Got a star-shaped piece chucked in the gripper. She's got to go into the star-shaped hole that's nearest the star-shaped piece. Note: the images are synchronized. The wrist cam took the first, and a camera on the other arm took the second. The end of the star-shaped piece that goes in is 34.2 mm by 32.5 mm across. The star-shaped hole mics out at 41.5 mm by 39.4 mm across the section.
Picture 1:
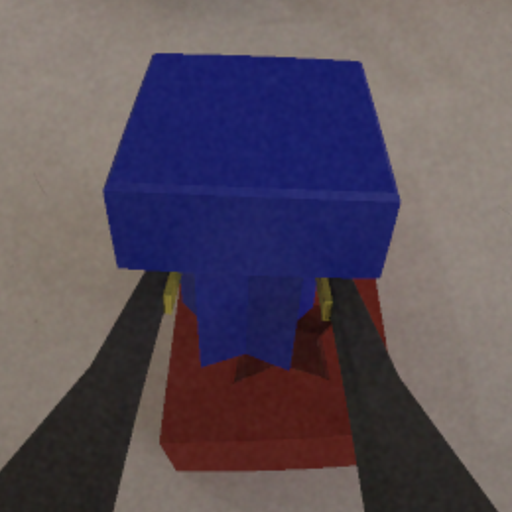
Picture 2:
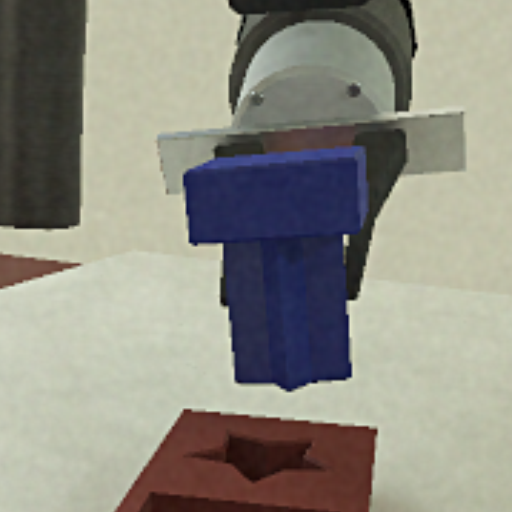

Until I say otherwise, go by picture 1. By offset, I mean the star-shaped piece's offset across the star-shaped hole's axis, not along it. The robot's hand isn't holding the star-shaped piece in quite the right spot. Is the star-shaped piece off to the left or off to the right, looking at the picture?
It's off to the left.
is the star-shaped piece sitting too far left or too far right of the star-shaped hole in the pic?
too far left
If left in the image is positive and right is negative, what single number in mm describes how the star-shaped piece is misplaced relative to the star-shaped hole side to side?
+8.4 mm
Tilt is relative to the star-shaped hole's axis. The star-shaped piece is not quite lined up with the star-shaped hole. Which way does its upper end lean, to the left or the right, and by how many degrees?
To the right, 8°
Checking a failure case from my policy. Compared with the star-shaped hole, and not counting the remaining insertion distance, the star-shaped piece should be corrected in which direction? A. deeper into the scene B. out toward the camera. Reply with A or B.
A
